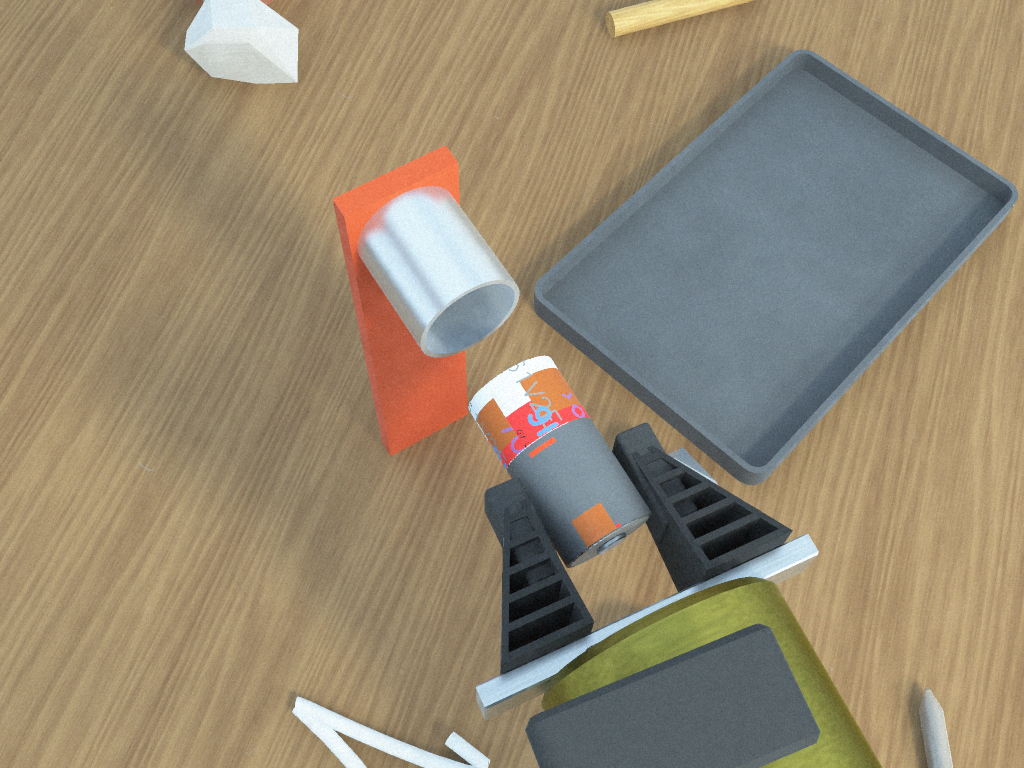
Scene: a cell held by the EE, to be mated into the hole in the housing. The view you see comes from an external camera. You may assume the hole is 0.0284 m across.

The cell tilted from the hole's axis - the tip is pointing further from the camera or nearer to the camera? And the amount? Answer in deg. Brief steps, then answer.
Tip at (509, 383)
50 mm back along its center line: (610, 541)
If it were straight, that would be at (614, 534)
The difference has a component of 4.8 px further from the camera
At about 0.9 px/mm, that's 4.8 / 0.9 = 5.3 mm
Its back end leans asin(5.3 / 50) = 6° that way, so its tip points nearer to the camera
So: nearer, 6°
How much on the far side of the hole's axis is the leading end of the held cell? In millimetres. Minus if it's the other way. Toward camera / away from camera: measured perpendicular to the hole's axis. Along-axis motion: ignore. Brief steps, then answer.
Tip at (509, 383), hole at (470, 319)
Gap along the axis ≈ 21.3 mm
Pushed straight in, it lands at (468, 324)
Its miss has a component of 2.8 px further from the camera
Scale that way ≈ 1.59 px/mm
Offset = 2.8 / 1.59 = 1.8 mm
So: 1.8
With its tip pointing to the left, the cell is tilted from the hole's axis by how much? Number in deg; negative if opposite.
-2
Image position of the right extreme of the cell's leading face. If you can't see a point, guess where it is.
(550, 357)
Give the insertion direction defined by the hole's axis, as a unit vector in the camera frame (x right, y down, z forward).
[-0.53, -0.76, 0.38]
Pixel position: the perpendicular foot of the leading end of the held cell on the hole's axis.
(511, 378)
